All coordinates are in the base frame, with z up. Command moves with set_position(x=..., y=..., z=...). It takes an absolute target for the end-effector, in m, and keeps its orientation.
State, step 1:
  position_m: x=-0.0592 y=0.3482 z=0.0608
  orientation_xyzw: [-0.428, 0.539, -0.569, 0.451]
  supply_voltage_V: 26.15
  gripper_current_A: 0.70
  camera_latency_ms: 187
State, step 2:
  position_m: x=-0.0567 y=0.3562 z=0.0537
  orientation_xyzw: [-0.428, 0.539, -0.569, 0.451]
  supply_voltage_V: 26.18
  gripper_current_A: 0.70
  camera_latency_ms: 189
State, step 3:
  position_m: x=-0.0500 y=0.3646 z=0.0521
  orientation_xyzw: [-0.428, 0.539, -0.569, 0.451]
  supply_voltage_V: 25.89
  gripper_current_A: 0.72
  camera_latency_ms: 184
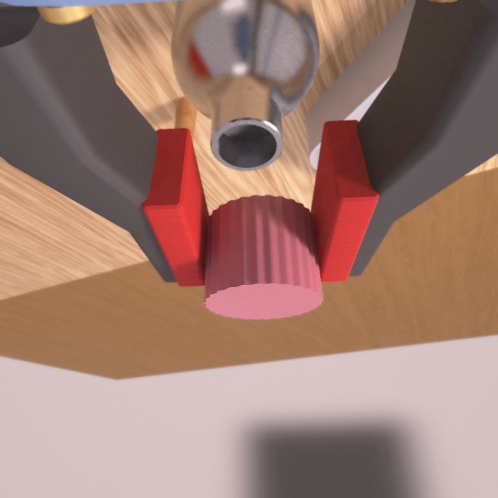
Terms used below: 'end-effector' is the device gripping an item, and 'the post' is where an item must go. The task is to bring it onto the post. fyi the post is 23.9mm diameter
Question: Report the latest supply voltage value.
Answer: 25.89 V
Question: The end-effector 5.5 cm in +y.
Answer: set_position(x=-0.0500, y=0.4196, z=0.0521)
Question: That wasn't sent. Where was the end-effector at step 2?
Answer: x=-0.0567 y=0.3562 z=0.0537
